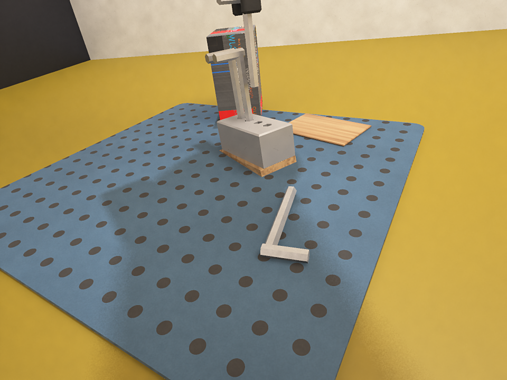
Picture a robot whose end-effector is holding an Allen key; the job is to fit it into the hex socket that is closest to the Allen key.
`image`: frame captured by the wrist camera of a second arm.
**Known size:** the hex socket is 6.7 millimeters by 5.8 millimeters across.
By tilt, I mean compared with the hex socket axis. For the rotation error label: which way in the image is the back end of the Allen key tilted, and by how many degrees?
Right, 2°
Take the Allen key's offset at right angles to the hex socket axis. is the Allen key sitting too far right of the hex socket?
yes
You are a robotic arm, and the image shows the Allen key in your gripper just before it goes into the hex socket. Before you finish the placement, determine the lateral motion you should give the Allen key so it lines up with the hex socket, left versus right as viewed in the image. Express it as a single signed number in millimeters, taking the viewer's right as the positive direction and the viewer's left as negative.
-1.3 mm
